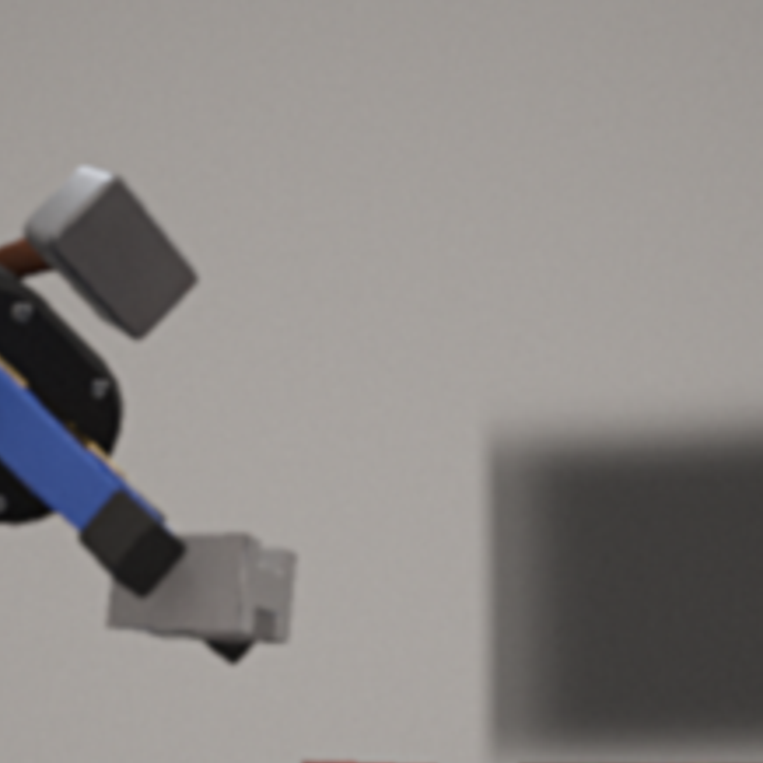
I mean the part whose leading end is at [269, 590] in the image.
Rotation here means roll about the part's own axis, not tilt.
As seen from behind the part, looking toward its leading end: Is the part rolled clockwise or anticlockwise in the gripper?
clockwise
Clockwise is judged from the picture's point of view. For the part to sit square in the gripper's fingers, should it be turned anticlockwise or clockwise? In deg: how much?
clockwise, 16 degrees
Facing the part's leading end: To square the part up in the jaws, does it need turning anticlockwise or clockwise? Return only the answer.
clockwise
